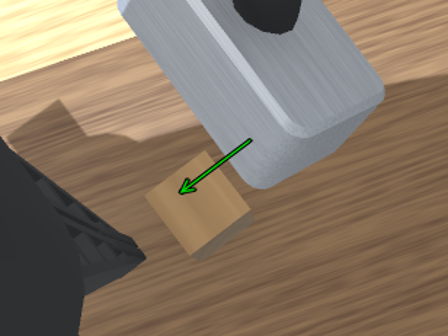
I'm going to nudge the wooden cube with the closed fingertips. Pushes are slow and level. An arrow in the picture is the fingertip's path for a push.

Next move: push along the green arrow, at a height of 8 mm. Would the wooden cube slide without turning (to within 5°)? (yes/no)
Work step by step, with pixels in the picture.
The push goes from [250, 140] to [181, 191].
In the picture, it goes mostly left.
The center of mass is at [203, 209].
The push's line passes above the center of mass.
Pushing left, above the center of mass, turns it counterclockwise.
Answer: no
